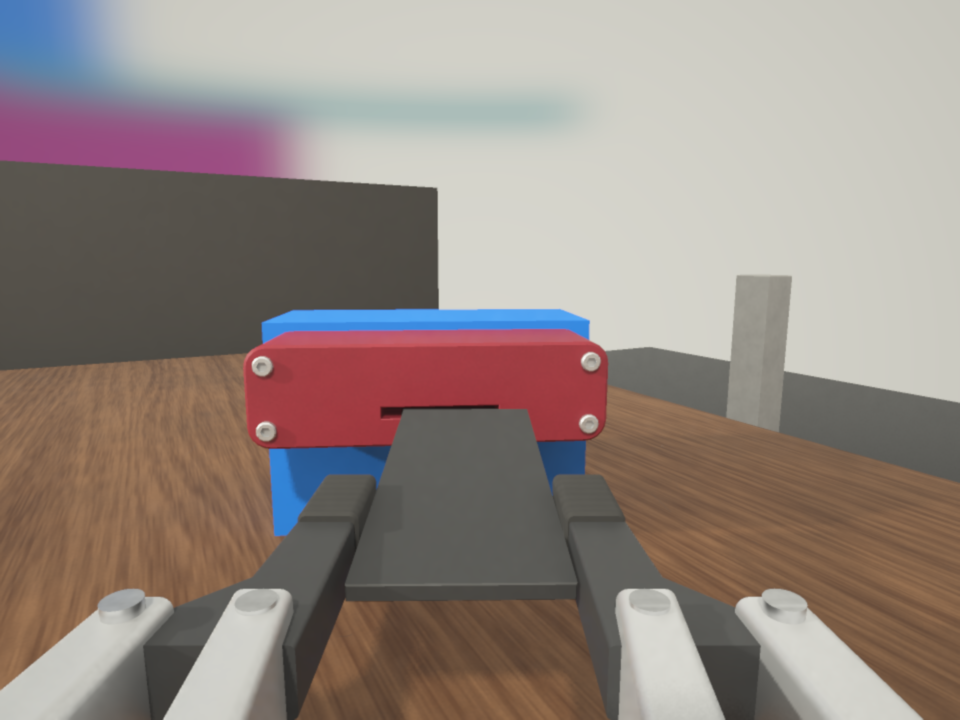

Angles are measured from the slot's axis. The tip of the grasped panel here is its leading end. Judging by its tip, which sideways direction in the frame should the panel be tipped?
Left
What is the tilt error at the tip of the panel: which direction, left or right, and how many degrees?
Right, 4°
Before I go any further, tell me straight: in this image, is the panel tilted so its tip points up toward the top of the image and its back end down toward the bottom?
Yes
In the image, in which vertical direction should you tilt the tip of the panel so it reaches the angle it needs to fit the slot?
Down
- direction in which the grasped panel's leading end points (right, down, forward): [-0.02, -0.24, 0.97]
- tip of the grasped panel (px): (465, 413)
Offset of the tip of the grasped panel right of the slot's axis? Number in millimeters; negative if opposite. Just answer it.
6
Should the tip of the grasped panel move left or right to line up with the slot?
left
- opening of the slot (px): (440, 412)
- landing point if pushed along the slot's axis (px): (463, 404)
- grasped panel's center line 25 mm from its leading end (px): (464, 450)
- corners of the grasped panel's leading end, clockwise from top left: (403, 409), (527, 408), (526, 418), (404, 419)
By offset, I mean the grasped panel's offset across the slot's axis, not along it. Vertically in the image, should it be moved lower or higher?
Lower
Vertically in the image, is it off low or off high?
High
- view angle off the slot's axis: 15°
